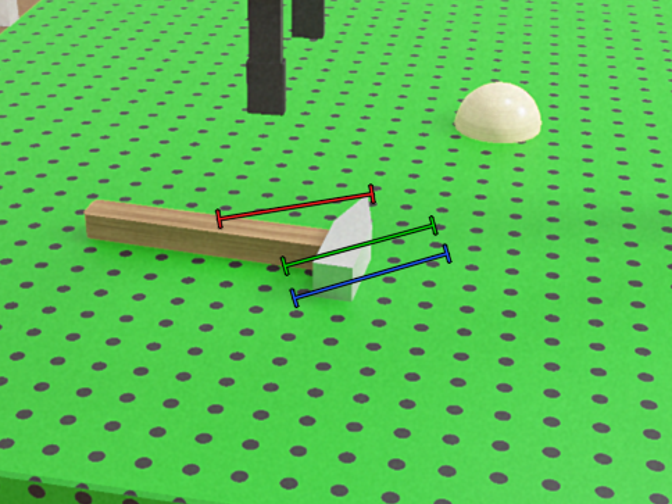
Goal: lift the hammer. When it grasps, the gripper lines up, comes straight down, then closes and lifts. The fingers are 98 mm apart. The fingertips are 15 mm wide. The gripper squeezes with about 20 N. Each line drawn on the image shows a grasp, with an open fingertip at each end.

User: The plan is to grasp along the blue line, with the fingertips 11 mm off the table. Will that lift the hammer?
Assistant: No.
